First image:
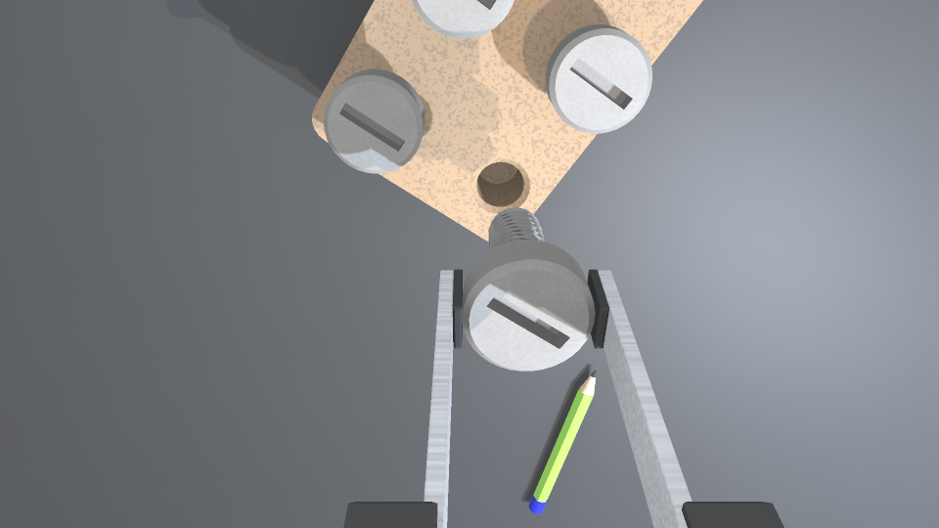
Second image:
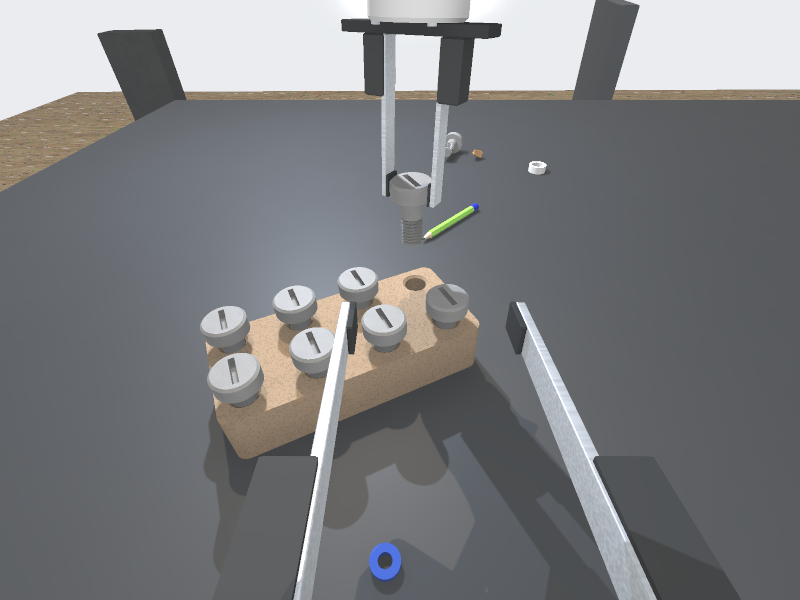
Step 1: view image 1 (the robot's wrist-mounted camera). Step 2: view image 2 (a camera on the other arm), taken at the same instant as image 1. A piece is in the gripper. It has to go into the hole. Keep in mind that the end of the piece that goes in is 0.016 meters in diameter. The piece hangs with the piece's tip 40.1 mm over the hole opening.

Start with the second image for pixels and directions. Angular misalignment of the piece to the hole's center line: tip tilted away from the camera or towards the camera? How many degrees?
0.0°
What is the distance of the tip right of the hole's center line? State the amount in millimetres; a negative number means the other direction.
-3
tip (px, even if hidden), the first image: [514, 231]
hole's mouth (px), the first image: [500, 186]
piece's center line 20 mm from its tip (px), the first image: [519, 262]
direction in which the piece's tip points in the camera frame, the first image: [0.00, -0.47, 0.88]
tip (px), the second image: [411, 241]
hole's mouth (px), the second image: [415, 282]
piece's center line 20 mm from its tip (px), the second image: [411, 218]
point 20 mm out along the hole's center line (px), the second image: [415, 262]
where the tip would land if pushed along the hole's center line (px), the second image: [412, 282]
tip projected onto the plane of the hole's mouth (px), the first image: [507, 183]
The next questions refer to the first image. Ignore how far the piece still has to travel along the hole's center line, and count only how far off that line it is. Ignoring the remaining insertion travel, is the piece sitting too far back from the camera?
No.
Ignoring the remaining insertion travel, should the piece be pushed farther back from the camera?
Yes.
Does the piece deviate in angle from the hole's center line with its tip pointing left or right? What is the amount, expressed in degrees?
0.0°
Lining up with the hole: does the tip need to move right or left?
left
